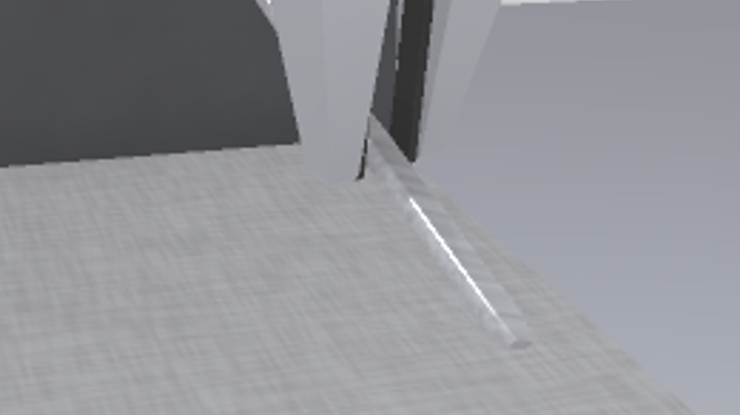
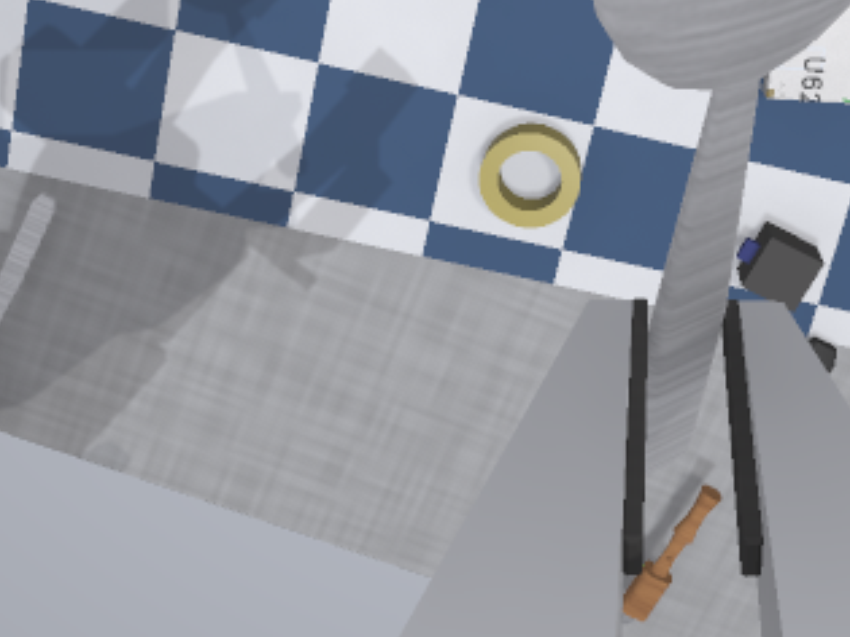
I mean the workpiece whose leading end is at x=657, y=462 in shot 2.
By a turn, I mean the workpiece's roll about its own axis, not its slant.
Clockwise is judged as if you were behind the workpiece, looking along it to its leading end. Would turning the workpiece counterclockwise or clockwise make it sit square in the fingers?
clockwise
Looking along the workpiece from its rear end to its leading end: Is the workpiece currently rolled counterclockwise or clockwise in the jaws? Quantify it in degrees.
counterclockwise, 28 degrees
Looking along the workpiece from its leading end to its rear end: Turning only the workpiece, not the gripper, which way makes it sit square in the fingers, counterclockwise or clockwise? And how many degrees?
counterclockwise, 28 degrees
